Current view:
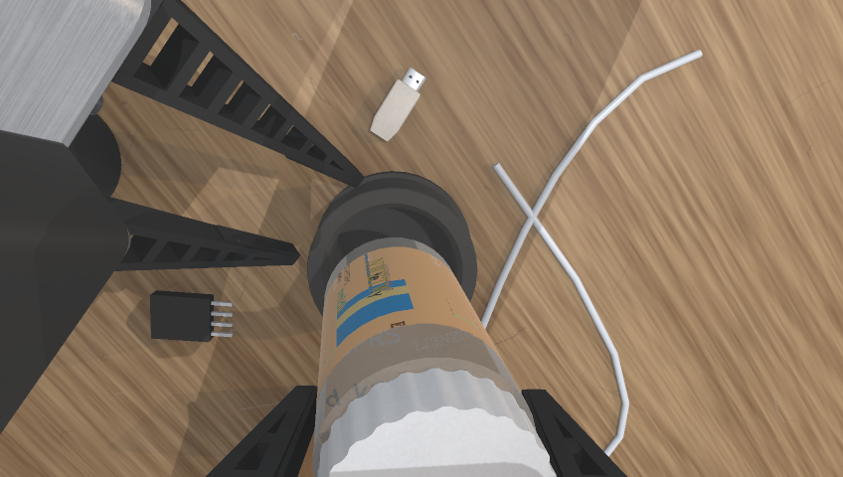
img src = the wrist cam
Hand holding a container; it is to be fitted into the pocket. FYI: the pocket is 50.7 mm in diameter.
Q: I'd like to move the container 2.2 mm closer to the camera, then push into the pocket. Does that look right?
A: No. Swing the container's rear end 6° left and 3° closer to the camera, pivoting on its leading end. Then make that move, and push it straight in.
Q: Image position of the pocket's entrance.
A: (392, 272)
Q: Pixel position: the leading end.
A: (391, 298)
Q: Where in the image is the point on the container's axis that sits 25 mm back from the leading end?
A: (399, 332)
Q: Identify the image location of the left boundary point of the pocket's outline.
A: (327, 270)
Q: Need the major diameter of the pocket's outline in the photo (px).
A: 130
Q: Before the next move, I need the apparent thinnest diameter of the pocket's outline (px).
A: 124
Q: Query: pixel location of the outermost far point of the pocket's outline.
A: (390, 333)
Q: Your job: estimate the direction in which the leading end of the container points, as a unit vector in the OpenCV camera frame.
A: [-0.14, -0.29, 0.95]
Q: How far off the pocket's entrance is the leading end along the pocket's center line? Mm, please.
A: 23.2 mm
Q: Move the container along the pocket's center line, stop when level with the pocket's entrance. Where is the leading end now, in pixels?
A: (392, 278)
